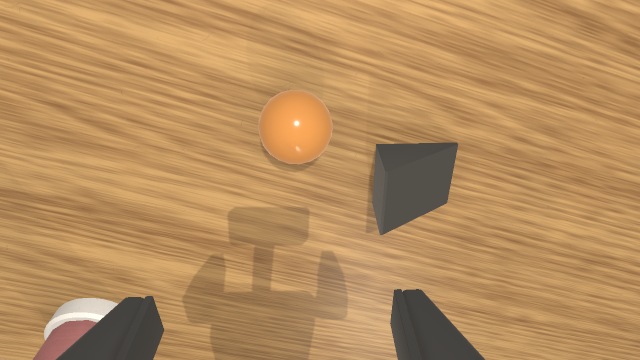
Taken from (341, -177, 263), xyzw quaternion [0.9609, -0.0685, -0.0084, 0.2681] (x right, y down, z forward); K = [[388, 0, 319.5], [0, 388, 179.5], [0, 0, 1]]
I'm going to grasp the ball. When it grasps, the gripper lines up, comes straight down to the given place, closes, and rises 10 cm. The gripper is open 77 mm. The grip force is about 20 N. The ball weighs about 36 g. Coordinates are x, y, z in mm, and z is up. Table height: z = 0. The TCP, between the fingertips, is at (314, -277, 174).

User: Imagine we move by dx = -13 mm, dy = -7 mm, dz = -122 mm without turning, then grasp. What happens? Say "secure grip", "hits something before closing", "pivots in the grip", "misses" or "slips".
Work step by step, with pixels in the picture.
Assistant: Open fingertips: (209, 161) and (334, 158)
Their height above the table: 52 mm
Way in: clear.
Between the pads: nothing. They close 3 mm short of it.
Answer: misses
